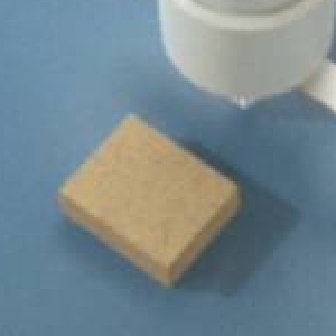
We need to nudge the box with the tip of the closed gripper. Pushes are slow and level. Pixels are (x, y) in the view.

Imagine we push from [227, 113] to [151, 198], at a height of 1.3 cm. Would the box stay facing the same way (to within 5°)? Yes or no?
Yes
